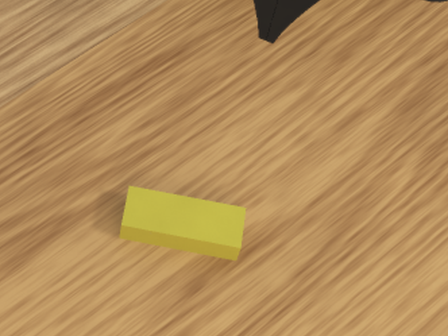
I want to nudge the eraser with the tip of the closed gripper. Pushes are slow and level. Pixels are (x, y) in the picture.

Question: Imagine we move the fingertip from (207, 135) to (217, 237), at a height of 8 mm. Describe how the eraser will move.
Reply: It slides, and turns clockwise by about 35° (seen from above).
